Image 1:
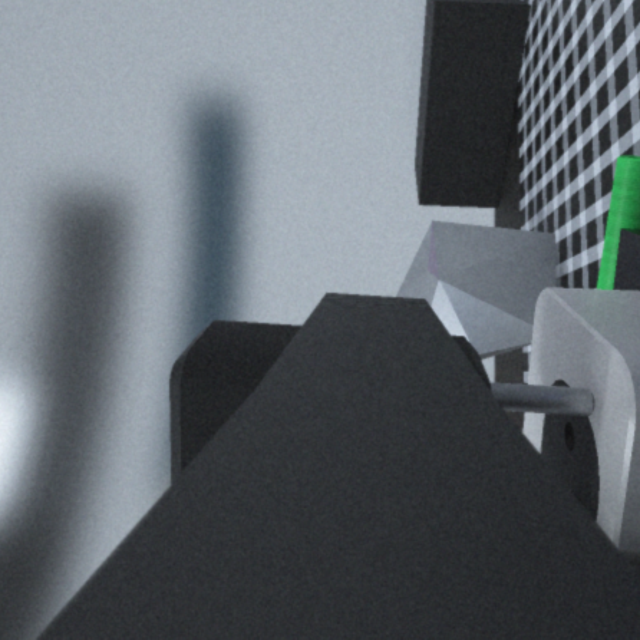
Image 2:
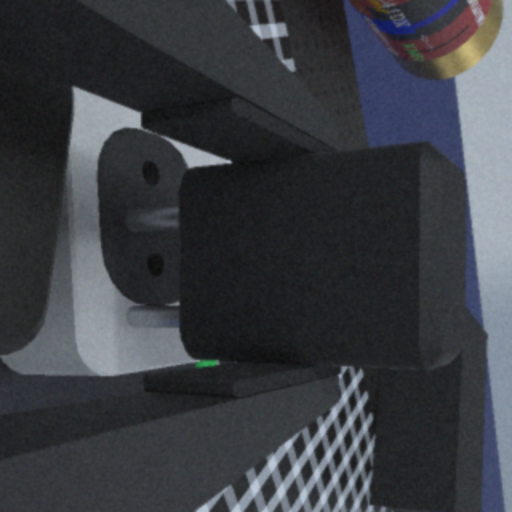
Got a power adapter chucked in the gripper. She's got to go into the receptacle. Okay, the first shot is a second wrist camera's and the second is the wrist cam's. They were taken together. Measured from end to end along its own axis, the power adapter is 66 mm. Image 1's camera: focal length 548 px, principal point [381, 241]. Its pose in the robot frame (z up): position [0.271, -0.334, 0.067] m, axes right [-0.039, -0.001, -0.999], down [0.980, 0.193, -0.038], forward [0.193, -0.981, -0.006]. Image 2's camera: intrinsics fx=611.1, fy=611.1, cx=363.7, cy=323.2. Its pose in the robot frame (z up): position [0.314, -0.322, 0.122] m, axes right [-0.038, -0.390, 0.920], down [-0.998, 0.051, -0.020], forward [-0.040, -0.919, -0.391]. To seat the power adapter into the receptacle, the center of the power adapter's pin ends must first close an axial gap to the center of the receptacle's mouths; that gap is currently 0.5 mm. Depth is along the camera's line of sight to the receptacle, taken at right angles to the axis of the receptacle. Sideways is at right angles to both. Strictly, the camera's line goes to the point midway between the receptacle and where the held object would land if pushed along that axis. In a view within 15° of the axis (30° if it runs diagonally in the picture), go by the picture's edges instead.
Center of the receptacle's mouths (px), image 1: [563, 483]
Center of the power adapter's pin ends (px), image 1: [581, 454]
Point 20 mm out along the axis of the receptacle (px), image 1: [455, 479]
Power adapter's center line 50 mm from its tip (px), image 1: [282, 435]
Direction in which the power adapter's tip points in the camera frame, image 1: [1.00, 0.07, 0.02]
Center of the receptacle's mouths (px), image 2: [153, 219]
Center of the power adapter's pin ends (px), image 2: [132, 268]
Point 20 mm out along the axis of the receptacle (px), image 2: [233, 210]
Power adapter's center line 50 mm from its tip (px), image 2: [363, 261]
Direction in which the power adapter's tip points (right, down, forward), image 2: [-0.92, -0.01, 0.39]
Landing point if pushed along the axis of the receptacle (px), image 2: [130, 269]
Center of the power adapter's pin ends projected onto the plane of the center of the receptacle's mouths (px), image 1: [584, 454]
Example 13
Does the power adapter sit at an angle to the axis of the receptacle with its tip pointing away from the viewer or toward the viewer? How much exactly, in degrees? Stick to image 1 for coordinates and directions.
Away, 1°
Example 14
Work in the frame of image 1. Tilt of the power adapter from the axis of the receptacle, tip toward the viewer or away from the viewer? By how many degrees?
Away, 1°
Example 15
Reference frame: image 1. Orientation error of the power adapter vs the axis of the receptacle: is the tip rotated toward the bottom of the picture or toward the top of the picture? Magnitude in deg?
Down, 1°
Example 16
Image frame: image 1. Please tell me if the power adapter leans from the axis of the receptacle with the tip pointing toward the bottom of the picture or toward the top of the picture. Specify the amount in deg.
Down, 1°
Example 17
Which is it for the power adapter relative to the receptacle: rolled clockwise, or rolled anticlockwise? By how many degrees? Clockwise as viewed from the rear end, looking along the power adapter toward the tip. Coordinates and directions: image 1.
Clockwise, 2°
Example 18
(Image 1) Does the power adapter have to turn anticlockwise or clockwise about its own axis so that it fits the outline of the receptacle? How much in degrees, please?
Anticlockwise, 2°
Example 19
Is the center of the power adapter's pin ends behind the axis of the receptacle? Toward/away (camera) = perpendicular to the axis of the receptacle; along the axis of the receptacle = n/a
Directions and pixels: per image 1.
No
